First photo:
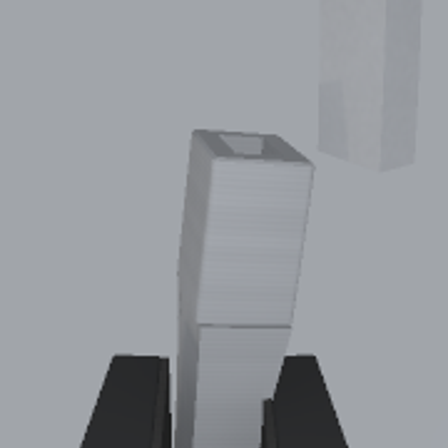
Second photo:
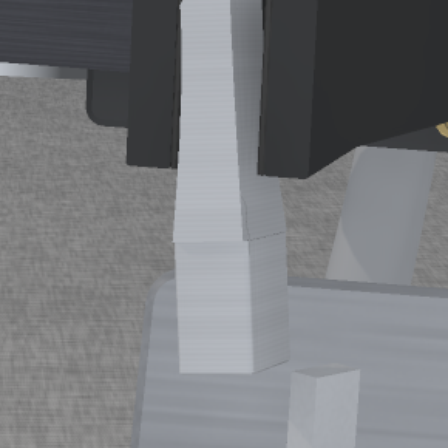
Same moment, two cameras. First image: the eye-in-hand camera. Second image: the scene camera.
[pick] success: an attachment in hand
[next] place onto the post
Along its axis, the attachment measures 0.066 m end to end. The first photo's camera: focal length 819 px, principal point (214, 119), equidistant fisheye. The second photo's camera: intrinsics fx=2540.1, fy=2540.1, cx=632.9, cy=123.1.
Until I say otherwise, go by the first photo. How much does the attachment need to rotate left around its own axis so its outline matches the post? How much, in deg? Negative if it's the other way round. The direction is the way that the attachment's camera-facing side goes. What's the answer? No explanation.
-23.6
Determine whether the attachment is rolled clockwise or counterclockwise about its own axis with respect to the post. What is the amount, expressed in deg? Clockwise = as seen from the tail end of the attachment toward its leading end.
Counterclockwise, 23.6°
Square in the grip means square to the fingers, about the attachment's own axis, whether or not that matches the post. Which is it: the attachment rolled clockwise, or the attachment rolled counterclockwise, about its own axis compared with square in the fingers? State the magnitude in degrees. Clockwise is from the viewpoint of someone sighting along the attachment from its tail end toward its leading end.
Clockwise, 10.5°
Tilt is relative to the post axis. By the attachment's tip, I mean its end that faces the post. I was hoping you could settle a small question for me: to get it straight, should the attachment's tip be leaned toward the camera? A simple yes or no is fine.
Yes
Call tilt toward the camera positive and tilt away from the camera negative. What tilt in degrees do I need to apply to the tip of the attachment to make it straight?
+6.0°
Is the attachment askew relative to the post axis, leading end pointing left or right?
Right
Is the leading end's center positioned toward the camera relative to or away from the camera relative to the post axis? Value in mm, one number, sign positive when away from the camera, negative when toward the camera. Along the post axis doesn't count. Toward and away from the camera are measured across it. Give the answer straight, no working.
7
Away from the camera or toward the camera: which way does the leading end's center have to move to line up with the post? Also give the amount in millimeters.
Toward, 7 mm
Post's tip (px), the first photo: (365, 156)
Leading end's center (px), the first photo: (250, 145)
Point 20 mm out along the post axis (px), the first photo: (353, 365)
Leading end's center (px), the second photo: (235, 368)
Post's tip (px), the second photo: (326, 370)
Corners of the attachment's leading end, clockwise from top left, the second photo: (177, 375), (219, 361), (292, 360), (253, 375)
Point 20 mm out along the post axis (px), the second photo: (337, 201)
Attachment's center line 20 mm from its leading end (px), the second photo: (229, 192)
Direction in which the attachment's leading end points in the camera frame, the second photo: [0.03, 1.00, 0.04]
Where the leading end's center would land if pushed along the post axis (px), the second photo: (235, 377)
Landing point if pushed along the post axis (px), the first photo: (250, 132)
